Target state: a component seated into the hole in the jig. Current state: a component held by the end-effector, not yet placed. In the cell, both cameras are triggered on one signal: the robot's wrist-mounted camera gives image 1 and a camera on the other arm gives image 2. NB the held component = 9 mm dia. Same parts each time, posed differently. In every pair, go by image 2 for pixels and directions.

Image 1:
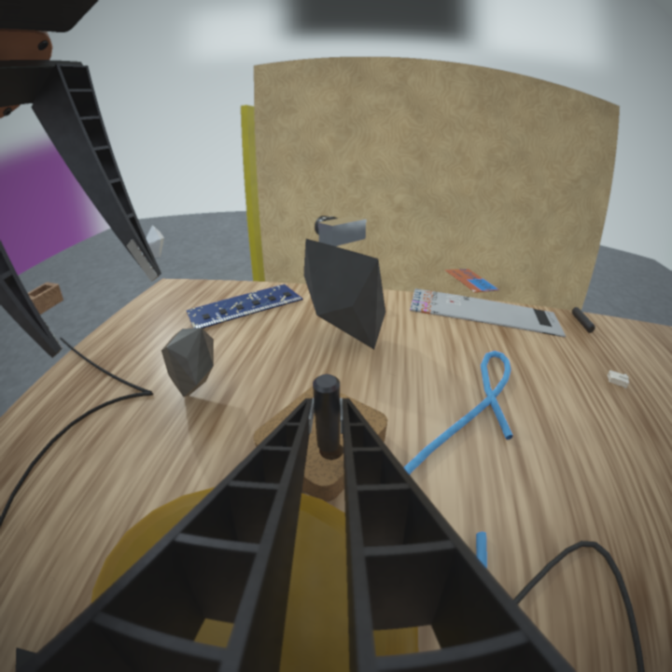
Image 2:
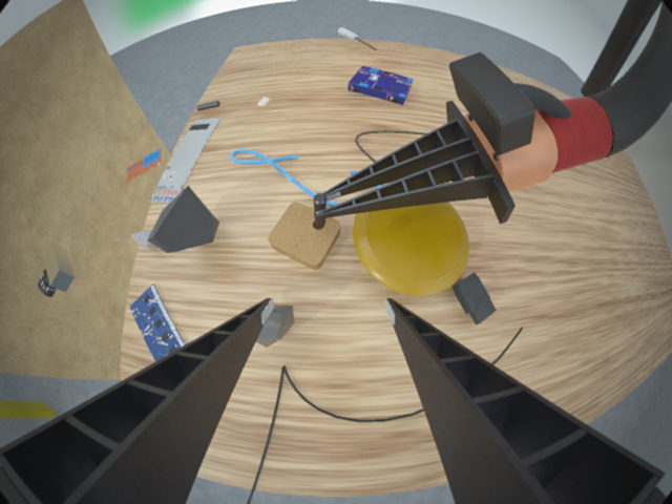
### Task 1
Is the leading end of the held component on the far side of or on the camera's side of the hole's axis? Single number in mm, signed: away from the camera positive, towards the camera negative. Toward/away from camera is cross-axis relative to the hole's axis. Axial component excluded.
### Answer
-1.0

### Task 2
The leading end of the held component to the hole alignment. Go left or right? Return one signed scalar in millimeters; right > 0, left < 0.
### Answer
-1.4
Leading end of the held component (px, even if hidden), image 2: (320, 222)
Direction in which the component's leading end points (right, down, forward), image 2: [-0.05, 0.37, 0.93]

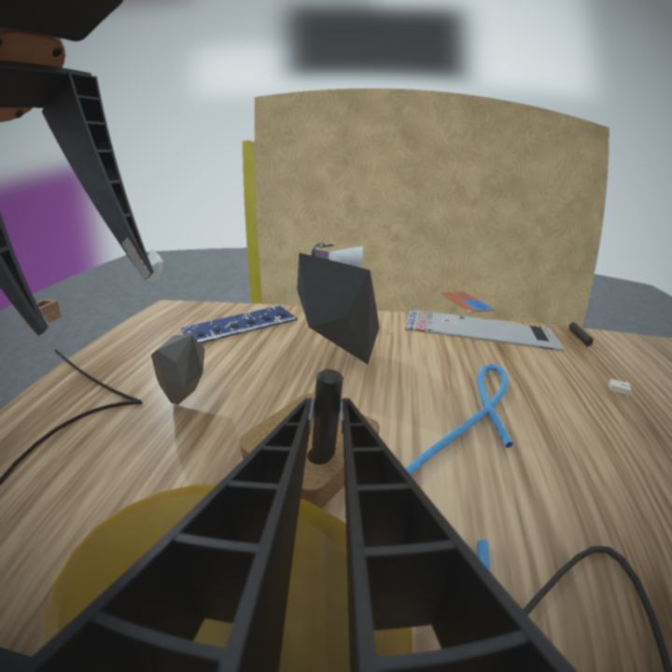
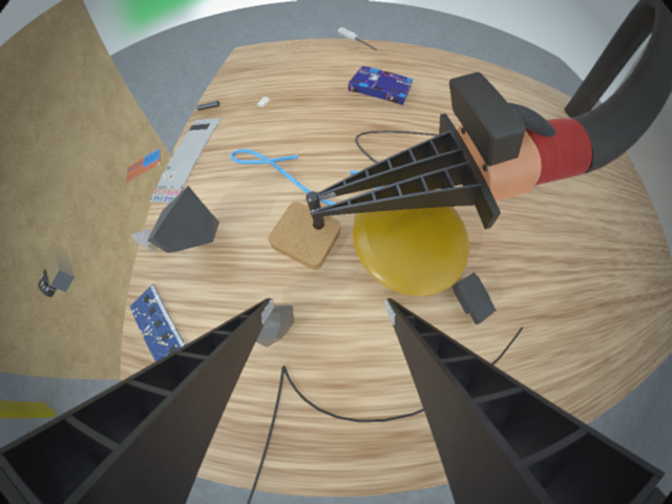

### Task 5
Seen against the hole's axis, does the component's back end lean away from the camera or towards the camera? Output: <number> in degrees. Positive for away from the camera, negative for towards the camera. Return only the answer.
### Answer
+5

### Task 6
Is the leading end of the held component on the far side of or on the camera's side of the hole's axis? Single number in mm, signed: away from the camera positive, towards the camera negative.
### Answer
+1.4

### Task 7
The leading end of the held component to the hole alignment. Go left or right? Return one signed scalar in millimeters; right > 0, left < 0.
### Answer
-0.5
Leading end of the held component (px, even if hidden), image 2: (319, 221)
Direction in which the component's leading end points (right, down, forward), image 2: [0.09, 0.43, 0.90]

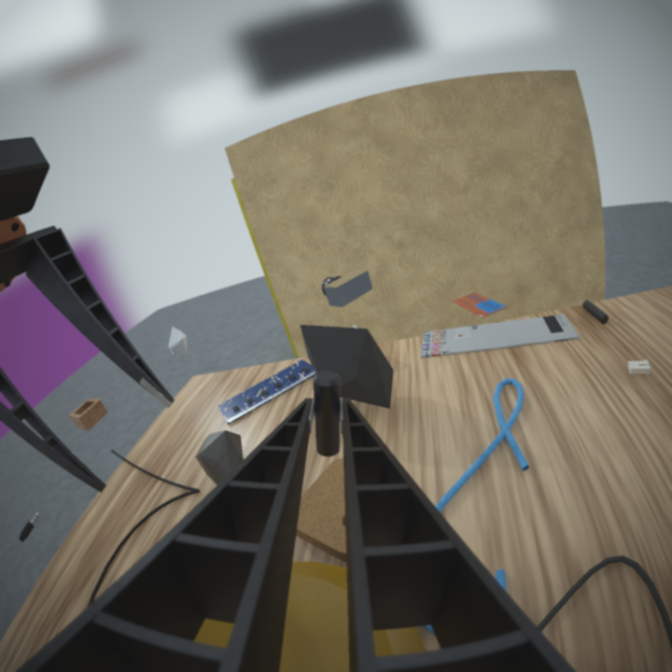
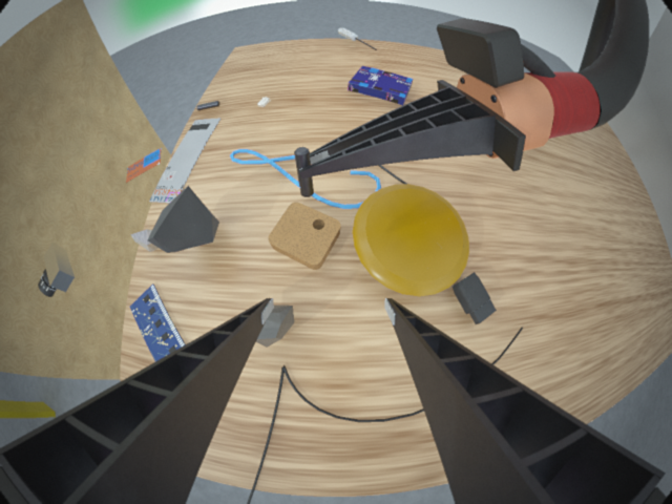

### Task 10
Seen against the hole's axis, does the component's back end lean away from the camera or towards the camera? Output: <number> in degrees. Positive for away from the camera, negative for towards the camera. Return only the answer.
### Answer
+16

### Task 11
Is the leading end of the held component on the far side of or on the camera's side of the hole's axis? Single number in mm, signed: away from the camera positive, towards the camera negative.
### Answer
+1.4

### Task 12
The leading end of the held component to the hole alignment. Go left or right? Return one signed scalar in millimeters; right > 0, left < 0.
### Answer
+5.1
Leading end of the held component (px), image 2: (307, 194)
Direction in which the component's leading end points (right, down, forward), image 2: [0.03, 0.62, 0.79]

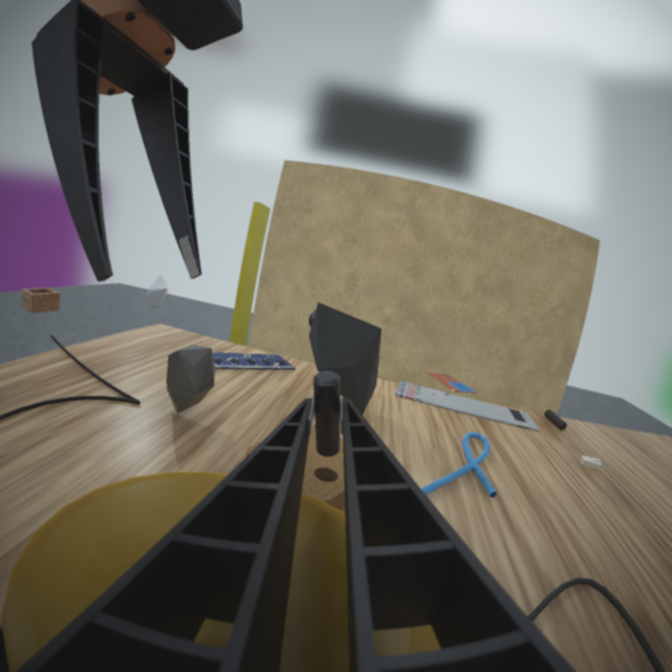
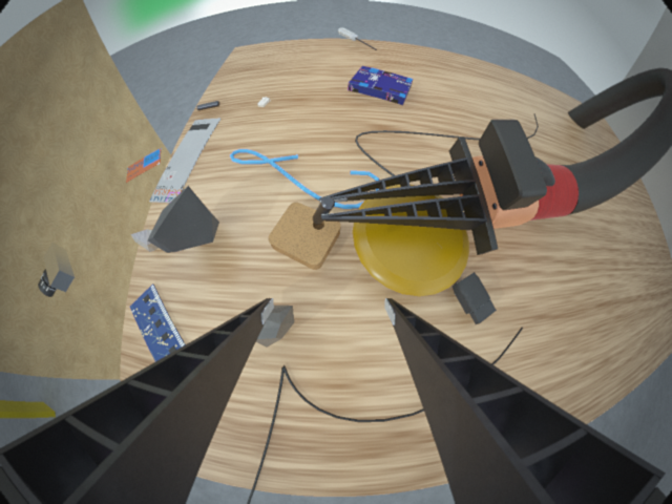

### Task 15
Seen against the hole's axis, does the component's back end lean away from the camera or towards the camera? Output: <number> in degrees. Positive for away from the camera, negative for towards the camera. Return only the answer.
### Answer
-11

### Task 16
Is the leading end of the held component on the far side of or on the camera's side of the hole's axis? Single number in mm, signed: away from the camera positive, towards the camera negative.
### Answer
-1.3

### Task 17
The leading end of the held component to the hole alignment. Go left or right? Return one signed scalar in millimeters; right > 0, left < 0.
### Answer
+0.4
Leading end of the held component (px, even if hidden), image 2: (317, 219)
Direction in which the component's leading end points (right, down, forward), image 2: [-0.27, 0.20, 0.94]

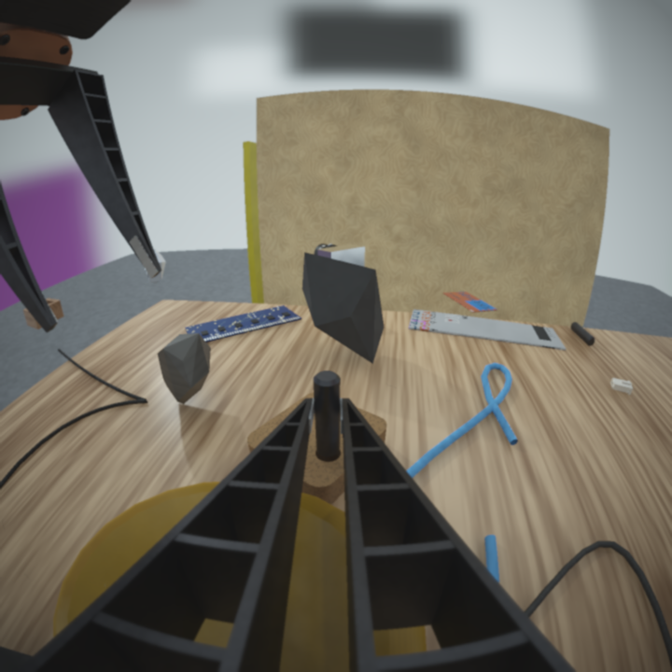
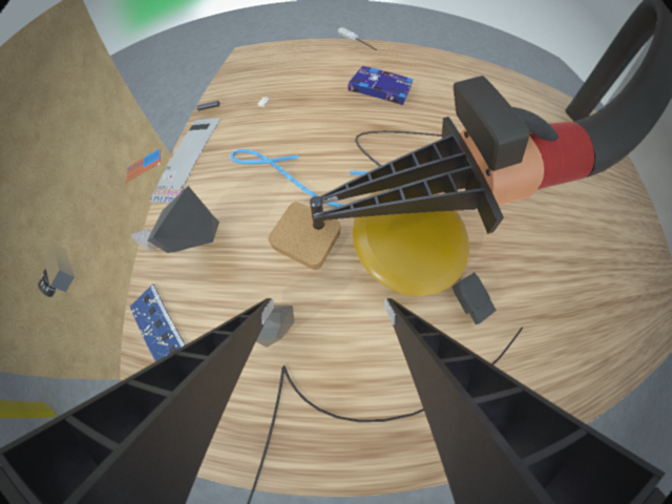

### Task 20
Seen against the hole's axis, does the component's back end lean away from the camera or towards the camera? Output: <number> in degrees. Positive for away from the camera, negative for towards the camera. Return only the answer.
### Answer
0

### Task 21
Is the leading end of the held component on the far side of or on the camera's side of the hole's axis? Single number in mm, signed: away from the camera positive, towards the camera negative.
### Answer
0.0

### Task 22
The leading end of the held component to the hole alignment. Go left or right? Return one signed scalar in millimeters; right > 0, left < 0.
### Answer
0.0
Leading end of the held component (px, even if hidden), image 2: (318, 223)
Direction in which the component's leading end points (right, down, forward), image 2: [-0.01, 0.37, 0.93]

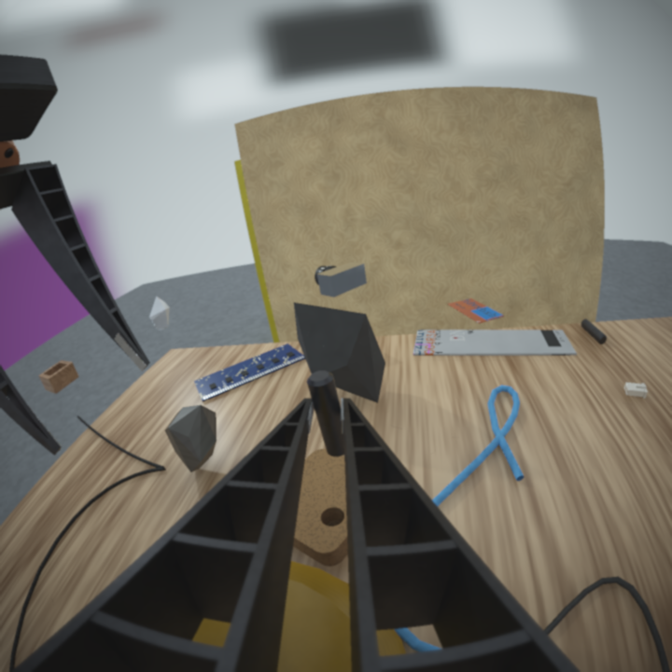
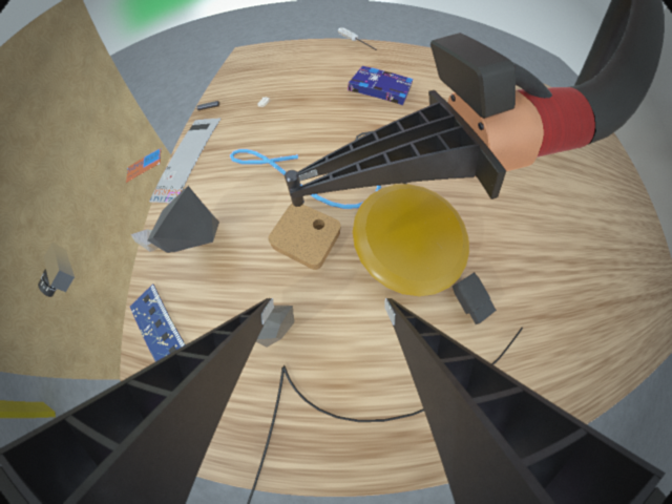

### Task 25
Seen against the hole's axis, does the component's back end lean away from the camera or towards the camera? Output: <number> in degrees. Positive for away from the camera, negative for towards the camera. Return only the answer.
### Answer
-2

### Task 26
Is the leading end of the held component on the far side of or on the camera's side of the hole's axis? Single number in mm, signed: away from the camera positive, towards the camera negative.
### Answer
+6.8

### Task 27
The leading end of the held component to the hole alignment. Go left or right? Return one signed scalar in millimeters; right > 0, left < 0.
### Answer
+12.4
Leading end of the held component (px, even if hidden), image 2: (298, 202)
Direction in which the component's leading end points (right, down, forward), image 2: [0.00, 0.33, 0.94]
